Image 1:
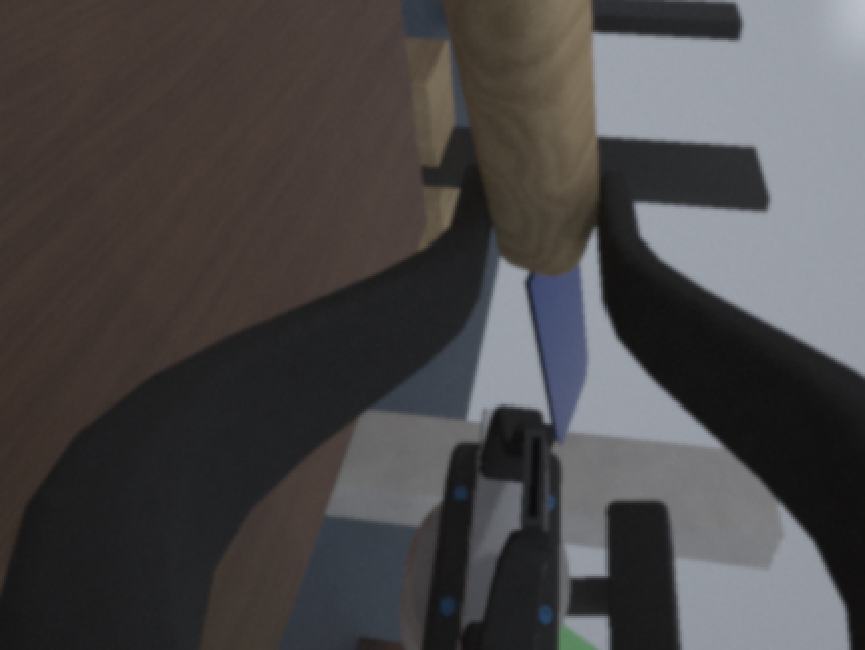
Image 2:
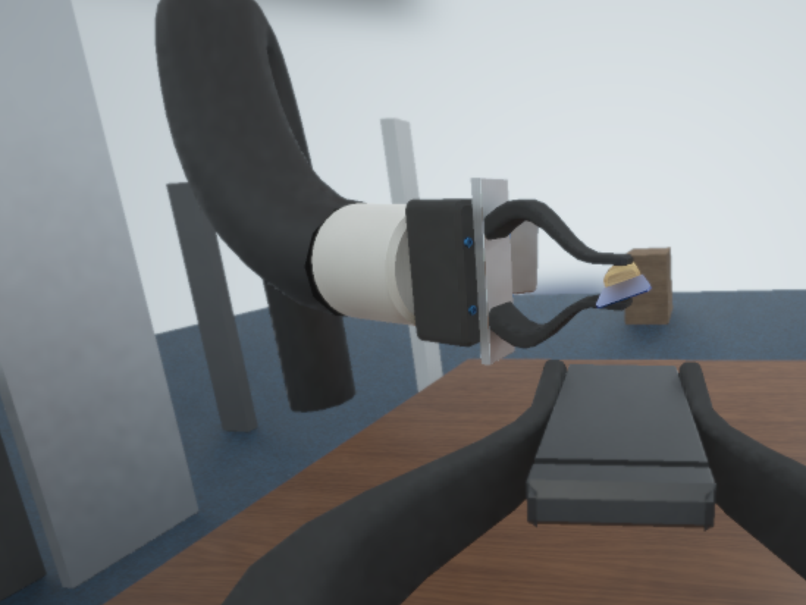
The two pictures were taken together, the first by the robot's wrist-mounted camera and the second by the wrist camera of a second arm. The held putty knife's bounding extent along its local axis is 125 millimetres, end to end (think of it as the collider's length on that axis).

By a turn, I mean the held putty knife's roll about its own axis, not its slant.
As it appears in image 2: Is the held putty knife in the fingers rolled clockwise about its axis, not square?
no
